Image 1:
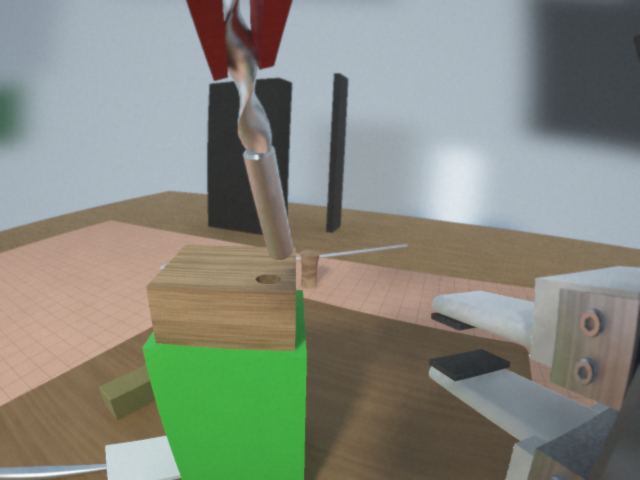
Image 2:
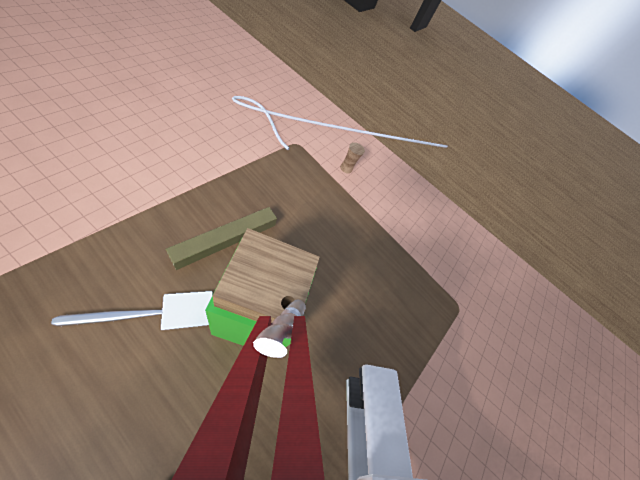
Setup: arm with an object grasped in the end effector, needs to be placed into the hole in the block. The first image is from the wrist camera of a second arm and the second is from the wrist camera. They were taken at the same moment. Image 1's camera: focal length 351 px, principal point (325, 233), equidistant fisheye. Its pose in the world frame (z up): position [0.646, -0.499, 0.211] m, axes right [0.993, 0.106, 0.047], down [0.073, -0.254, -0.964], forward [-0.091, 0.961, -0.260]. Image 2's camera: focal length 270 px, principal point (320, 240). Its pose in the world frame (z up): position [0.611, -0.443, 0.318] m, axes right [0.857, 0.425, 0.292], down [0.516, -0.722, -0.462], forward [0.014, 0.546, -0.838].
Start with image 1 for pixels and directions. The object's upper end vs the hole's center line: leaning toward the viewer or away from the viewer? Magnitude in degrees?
Toward, 25°
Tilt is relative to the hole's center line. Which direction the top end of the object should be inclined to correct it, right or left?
It should be inclined to the right.
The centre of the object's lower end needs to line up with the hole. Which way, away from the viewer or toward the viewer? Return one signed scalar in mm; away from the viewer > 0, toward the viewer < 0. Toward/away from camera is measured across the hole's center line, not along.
4.0
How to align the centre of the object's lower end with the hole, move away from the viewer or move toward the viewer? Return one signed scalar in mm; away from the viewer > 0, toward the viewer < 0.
4.0
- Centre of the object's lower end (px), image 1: (281, 252)
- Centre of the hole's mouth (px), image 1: (268, 279)
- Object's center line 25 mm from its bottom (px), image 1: (266, 188)
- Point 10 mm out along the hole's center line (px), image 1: (268, 251)
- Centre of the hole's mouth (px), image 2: (288, 303)
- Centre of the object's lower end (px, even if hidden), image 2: (298, 307)
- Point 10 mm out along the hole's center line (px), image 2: (292, 298)
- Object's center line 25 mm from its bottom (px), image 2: (293, 313)
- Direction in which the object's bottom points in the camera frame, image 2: [0.00, 0.13, 0.99]
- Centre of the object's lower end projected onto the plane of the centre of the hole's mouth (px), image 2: (293, 312)
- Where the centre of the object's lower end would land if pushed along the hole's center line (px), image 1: (281, 283)
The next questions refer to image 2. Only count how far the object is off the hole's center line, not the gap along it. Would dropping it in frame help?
No
